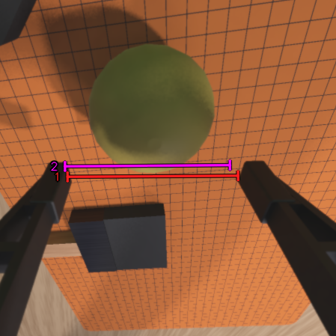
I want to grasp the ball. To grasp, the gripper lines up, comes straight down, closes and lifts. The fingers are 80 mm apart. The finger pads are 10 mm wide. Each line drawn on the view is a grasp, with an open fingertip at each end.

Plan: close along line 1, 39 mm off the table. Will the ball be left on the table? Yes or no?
Yes
